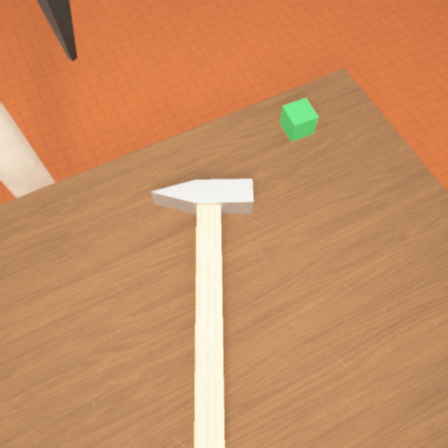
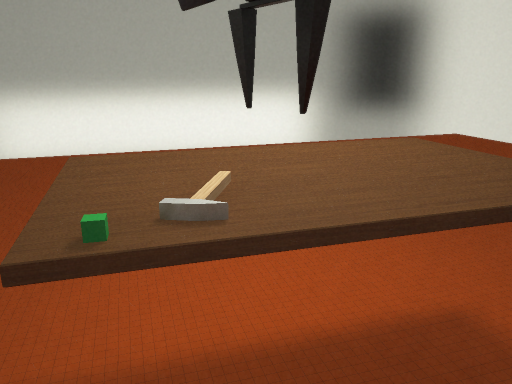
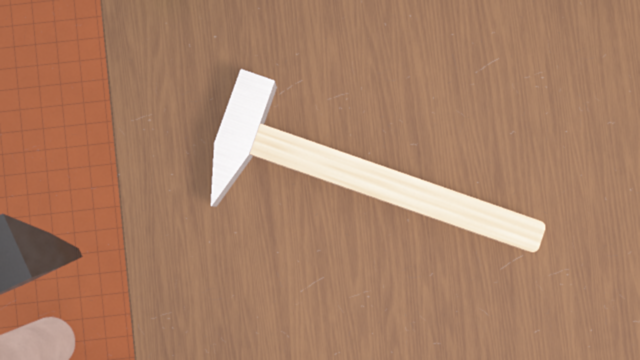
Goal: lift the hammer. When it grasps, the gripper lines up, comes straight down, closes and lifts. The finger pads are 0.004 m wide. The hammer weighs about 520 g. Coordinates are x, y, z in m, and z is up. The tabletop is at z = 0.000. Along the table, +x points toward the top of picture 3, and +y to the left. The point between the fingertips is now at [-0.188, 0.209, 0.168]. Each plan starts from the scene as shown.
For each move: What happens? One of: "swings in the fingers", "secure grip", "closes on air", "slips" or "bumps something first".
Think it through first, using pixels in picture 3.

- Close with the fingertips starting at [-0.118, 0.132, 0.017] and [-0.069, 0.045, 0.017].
Open fingertips: [190, 178] and [305, 113]
Their height above the table: 0.017 m
Way in: clear.
The fingers overlap it by 0.010 m from their tips.
They meet a corner or a slope.
That's too steep for friction to hold.
Answer: slips

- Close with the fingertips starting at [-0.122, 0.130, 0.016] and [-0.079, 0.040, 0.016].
Open fingertips: [192, 182] and [311, 126]
Their height above the table: 0.016 m
Way in: clear.
The fingers overlap it by 0.011 m from their tips.
They meet a corner or a slope.
That's too steep for friction to hold.
Answer: slips
